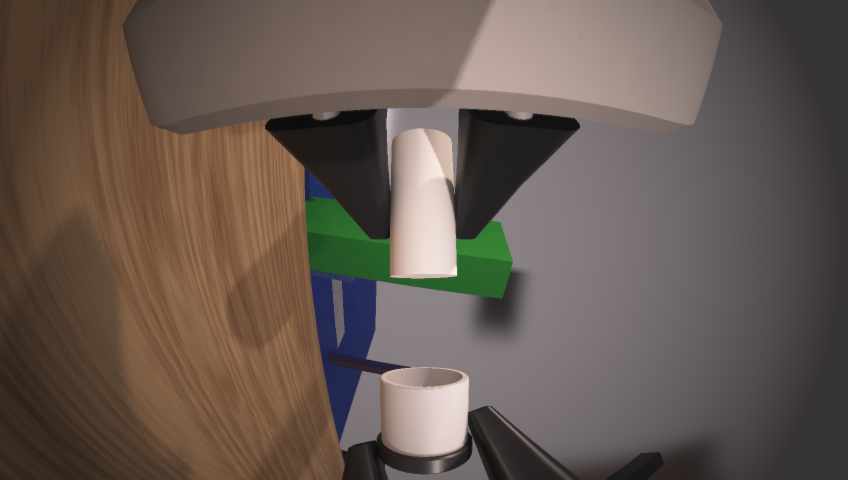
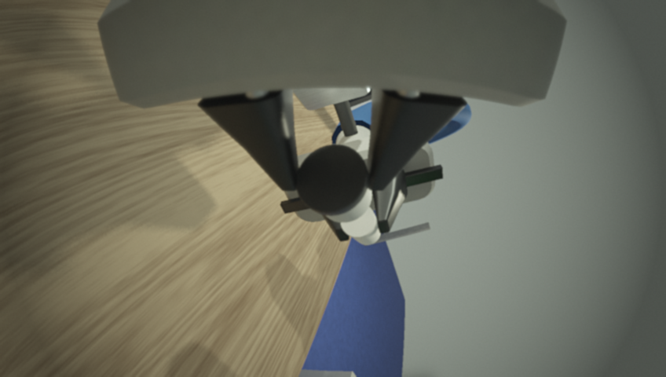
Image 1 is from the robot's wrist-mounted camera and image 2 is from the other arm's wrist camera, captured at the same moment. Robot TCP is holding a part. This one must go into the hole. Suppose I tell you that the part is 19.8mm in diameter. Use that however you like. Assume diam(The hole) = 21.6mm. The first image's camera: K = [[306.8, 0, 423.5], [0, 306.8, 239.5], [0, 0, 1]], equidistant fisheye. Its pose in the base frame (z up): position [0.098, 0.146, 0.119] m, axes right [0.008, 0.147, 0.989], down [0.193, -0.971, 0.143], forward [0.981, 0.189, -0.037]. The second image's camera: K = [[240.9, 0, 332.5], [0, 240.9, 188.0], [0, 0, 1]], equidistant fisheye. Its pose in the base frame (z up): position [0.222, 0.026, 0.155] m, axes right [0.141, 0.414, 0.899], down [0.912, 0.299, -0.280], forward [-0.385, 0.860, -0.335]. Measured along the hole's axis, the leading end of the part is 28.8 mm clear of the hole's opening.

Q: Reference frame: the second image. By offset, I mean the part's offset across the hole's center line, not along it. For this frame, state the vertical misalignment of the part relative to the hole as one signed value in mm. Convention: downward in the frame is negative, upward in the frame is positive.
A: -4.6 mm

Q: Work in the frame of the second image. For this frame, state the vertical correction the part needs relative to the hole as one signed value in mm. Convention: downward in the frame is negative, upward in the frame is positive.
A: +4.6 mm

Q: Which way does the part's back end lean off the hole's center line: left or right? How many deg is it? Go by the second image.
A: Left, 1 deg
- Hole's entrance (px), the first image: (424, 376)
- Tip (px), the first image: (423, 276)
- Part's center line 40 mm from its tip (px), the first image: (421, 152)
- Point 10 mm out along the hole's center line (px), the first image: (424, 342)
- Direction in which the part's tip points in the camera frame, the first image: [0.01, 0.98, -0.18]
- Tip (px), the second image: (357, 219)
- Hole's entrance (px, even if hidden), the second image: (345, 196)
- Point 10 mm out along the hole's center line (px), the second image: (349, 202)
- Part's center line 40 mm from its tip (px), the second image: (366, 231)
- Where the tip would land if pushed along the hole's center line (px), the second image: (346, 205)
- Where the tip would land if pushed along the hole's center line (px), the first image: (423, 372)
